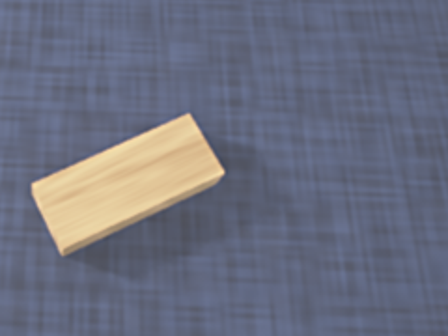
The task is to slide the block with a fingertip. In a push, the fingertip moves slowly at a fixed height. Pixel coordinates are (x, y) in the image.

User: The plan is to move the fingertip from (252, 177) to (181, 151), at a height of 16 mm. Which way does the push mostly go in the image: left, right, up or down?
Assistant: left

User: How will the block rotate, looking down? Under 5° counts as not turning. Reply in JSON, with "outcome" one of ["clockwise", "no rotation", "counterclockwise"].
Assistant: {"outcome": "counterclockwise"}
